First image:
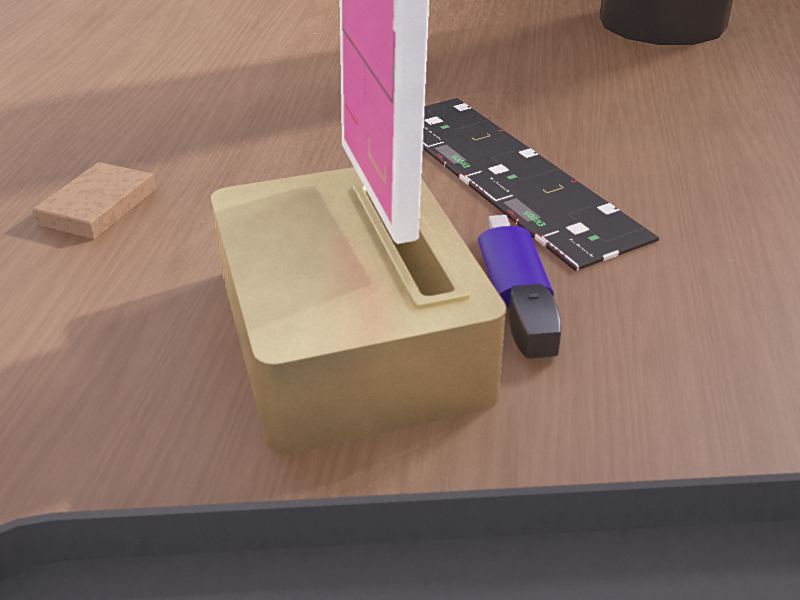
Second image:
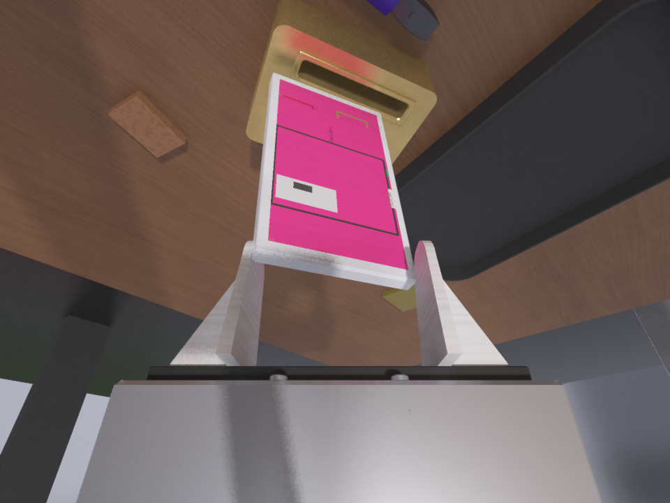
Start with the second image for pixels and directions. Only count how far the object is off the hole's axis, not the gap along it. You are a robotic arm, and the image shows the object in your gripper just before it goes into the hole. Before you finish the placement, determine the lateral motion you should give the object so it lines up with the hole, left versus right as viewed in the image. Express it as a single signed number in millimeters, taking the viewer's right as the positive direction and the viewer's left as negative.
+15 mm

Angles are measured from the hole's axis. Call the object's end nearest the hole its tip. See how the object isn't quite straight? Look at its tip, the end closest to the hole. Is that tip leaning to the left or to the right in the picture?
Left

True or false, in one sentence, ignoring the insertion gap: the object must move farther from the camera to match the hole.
True, it must move farther from the camera.

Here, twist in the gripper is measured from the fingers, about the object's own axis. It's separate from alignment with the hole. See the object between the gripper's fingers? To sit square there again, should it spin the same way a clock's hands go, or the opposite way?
It should spin the opposite way to a clock's hands, by 24°.

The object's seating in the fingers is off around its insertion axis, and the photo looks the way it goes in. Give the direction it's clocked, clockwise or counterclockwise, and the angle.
clockwise, 24°

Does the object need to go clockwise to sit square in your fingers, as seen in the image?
No
